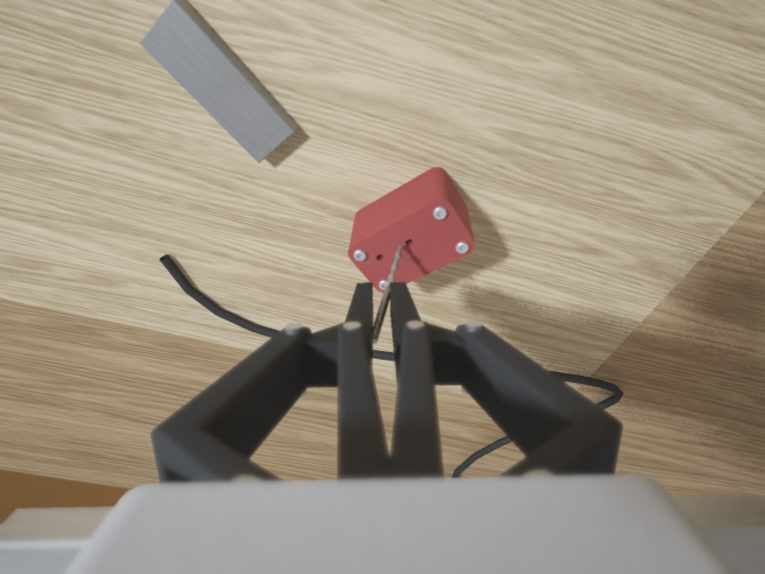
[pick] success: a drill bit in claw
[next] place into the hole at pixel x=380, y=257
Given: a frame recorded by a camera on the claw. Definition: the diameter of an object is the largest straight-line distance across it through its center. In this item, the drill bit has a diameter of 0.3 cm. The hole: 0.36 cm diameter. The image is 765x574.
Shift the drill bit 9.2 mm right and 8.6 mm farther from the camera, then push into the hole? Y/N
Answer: No. That move goes the wrong way. Swing the drill bit's tail end 9° right and 4° closer to the camera, pivoting on its leading end. Move the drill bit 9.2 mm left and 8.6 mm farther from the camera. Then guide it straight in.
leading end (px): [401, 246]
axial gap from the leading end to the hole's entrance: 2.4 mm
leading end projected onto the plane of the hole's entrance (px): [401, 243]
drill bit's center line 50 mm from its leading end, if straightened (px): [399, 329]
